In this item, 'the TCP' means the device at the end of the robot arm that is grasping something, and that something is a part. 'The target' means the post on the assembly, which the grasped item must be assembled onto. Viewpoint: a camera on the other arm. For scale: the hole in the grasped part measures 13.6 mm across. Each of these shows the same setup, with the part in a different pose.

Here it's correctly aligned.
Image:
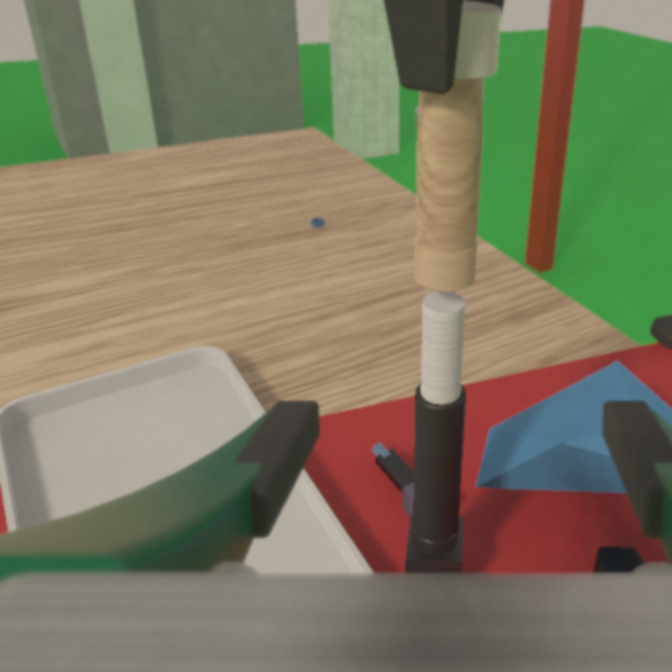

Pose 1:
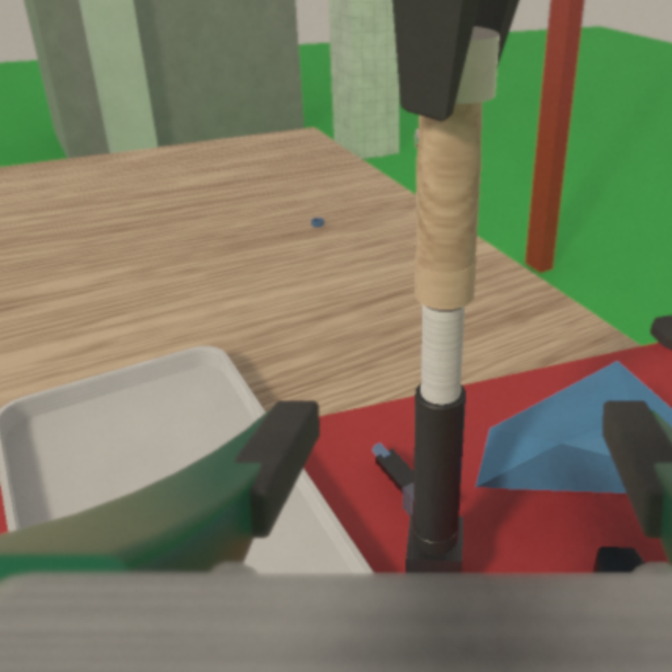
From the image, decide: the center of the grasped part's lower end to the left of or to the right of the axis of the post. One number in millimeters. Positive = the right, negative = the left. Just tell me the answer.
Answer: 0.0
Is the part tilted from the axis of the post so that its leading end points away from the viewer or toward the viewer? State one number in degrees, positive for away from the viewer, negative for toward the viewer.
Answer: 0

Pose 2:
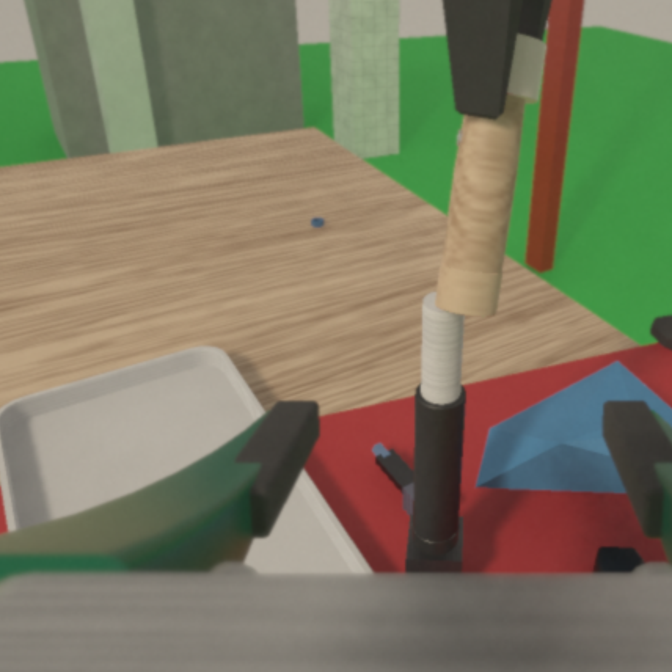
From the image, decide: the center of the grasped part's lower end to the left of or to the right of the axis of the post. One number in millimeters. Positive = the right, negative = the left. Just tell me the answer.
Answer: 6.8
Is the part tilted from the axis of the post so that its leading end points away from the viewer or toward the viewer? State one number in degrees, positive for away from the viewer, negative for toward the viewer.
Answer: -20

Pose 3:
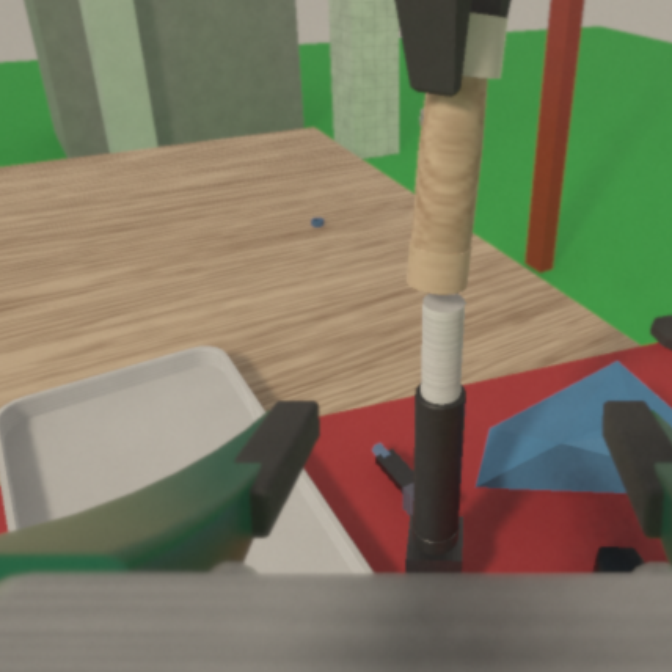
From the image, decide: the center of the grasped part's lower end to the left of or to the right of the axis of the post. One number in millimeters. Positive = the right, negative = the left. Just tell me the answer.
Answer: -2.5
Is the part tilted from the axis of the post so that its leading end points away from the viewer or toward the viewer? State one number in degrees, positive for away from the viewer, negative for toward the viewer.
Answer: -9

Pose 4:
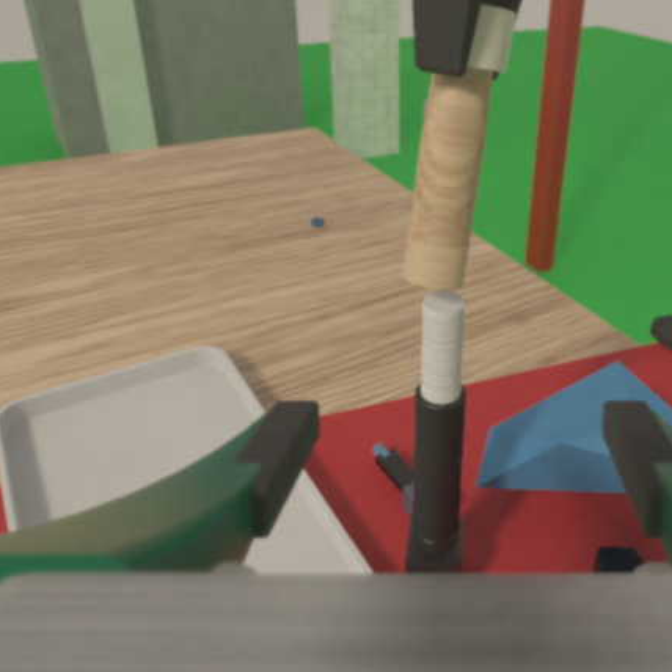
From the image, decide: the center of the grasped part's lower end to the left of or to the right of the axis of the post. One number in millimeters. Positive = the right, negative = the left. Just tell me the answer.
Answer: -3.7
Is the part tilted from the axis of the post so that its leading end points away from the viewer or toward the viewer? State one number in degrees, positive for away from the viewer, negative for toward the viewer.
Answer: -12

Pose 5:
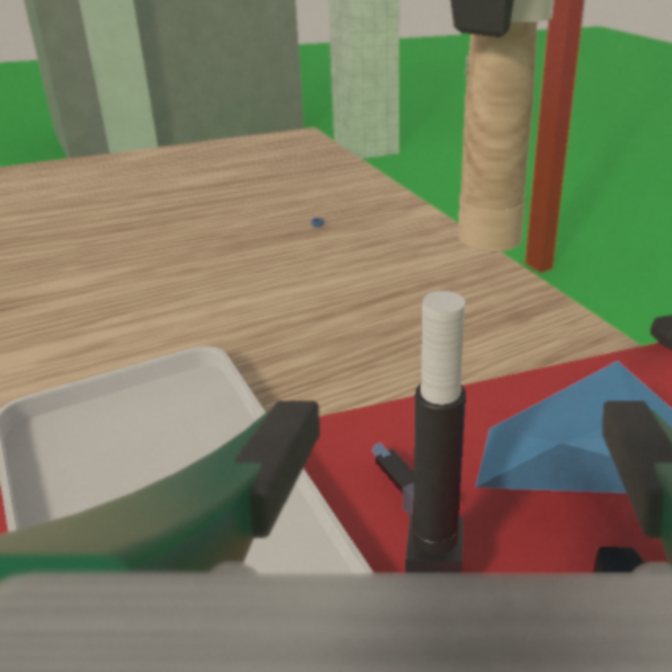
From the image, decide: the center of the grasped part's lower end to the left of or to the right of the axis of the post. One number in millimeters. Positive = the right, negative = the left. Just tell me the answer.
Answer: 13.1
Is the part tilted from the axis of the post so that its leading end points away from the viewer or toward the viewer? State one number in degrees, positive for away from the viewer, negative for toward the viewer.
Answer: 0

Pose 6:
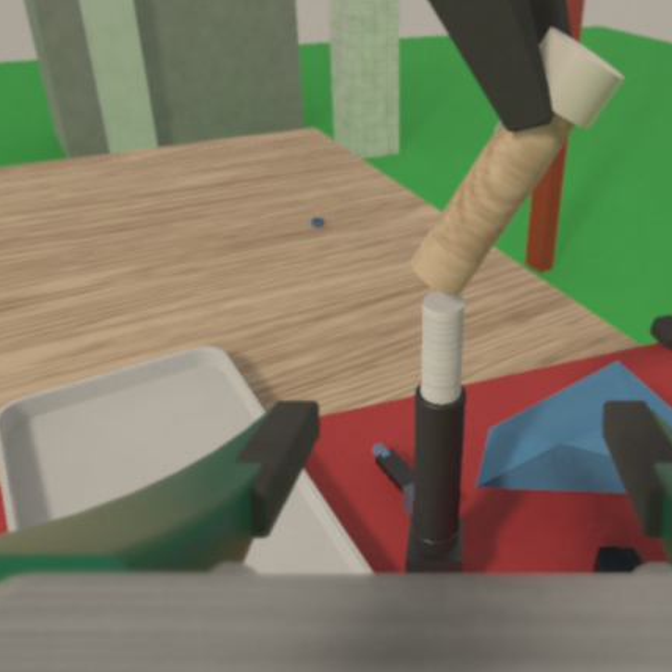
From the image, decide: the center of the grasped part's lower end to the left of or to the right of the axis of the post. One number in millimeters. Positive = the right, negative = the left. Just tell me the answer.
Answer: -2.5

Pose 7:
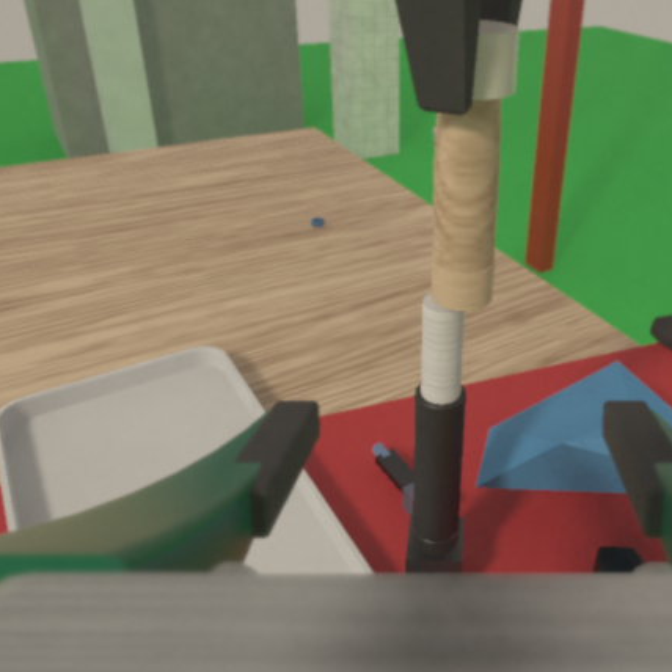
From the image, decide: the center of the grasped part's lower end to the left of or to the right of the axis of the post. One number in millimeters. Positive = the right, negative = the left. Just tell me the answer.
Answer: 5.5
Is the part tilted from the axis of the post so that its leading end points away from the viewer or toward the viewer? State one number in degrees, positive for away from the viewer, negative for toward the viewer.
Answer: 0
